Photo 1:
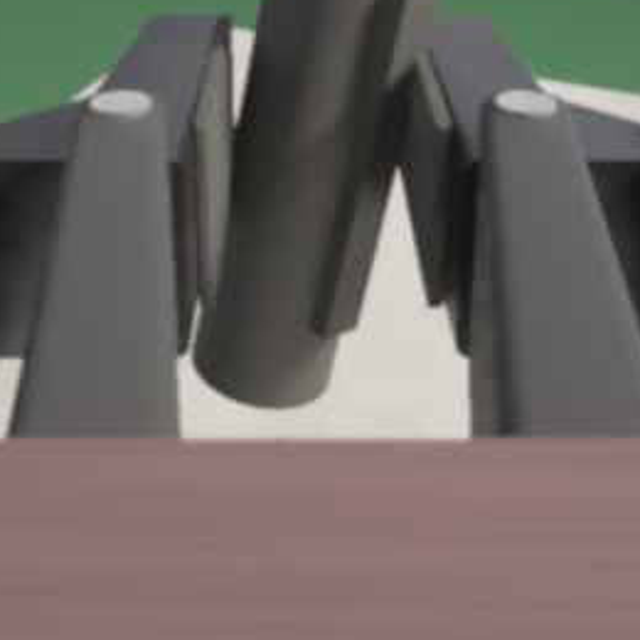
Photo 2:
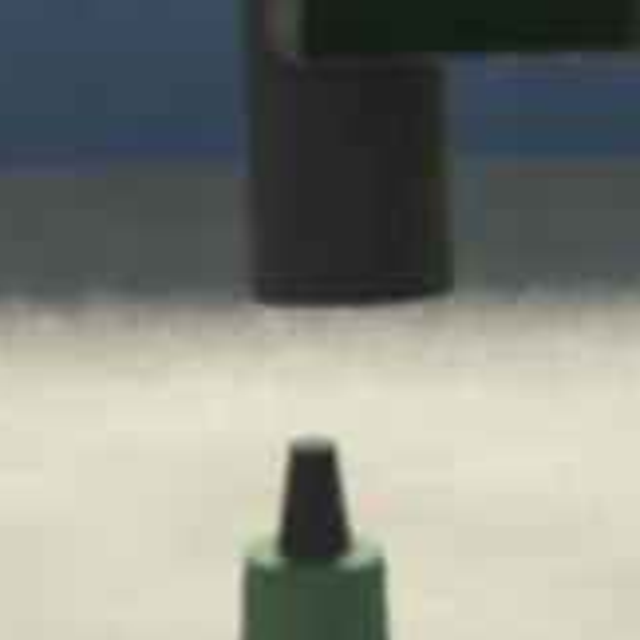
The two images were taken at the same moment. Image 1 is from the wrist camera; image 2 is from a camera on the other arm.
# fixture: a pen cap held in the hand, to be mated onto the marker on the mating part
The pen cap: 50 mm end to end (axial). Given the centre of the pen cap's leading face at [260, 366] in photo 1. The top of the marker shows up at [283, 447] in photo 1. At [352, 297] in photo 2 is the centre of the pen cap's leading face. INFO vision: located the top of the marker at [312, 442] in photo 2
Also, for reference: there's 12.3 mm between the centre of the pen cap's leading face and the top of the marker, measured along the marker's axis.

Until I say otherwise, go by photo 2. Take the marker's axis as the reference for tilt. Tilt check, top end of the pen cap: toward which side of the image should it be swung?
Right
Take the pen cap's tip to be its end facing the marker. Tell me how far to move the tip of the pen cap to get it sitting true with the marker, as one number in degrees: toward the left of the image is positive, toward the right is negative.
2°
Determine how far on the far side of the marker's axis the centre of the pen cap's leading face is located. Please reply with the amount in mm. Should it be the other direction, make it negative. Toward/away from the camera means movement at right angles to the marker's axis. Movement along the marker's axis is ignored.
-2.9
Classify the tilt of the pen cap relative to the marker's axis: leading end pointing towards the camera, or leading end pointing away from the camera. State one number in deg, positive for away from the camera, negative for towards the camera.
-6
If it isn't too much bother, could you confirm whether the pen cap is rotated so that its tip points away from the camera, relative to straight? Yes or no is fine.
No
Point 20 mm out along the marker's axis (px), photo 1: [299, 298]
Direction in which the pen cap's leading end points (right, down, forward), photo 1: [-0.20, 0.93, 0.30]
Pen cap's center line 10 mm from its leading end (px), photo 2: [347, 169]
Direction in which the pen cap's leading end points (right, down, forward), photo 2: [0.04, 0.99, 0.11]
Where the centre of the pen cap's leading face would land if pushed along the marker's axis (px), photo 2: [353, 451]
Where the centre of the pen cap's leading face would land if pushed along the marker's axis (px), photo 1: [251, 457]
